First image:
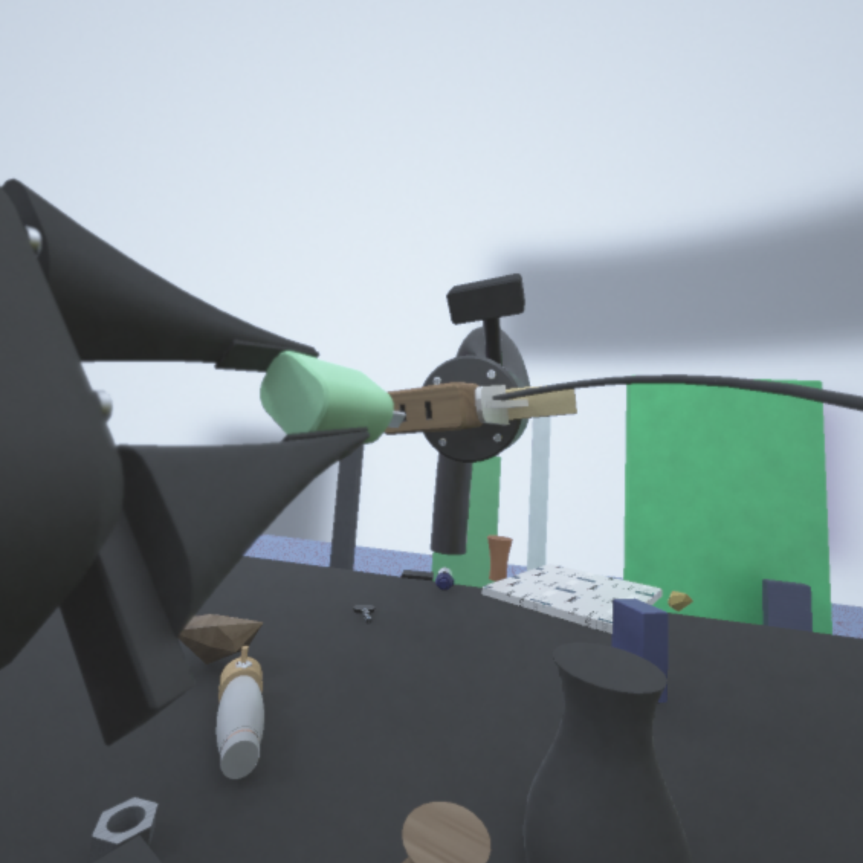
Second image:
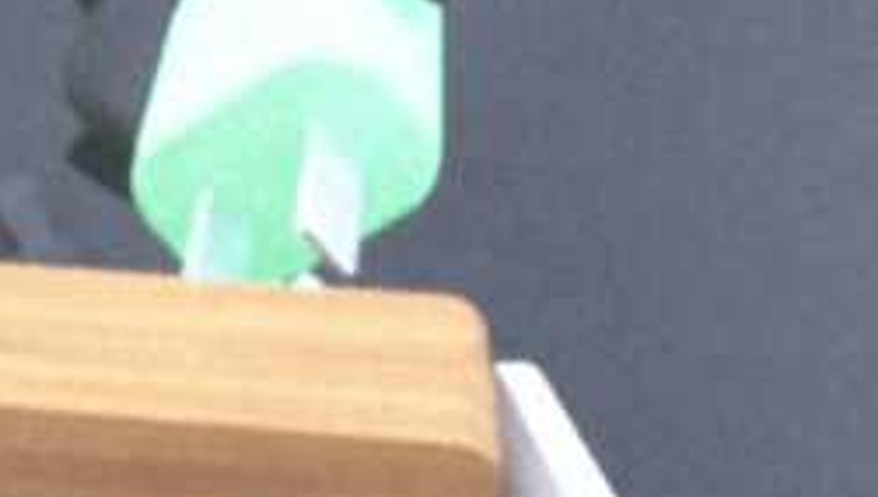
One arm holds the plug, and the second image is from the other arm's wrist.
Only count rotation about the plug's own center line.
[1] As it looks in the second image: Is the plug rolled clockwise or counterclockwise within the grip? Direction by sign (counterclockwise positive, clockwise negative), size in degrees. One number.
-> -18
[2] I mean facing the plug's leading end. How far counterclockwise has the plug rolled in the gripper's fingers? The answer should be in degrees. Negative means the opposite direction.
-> -18
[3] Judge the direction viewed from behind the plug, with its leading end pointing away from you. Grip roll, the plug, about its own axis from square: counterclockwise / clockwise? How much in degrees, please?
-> Counterclockwise, 18 degrees
